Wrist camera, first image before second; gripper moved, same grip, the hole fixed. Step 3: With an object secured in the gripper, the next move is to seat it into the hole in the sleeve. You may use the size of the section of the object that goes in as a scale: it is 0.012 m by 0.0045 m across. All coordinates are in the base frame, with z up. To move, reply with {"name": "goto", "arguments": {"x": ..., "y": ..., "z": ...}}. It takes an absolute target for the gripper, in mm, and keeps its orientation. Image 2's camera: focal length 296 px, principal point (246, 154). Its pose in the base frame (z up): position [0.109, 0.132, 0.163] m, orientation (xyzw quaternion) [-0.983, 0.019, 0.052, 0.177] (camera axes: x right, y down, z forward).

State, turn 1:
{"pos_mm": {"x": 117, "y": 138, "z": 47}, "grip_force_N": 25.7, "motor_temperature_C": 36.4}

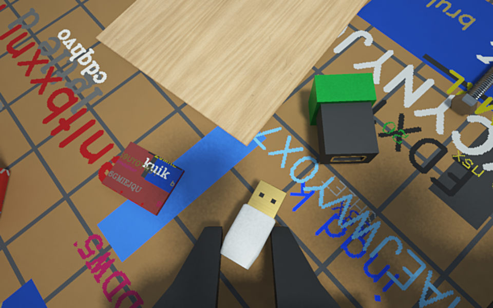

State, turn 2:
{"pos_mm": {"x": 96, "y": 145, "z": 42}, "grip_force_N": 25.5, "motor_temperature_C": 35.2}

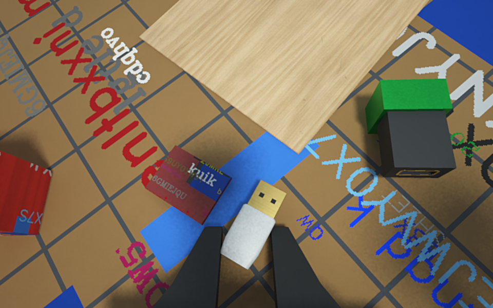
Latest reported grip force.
25.5 N

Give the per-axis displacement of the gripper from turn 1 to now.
{"x": -21, "y": 7, "z": -5}

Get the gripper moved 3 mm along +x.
{"name": "goto", "arguments": {"x": 99, "y": 145, "z": 42}}
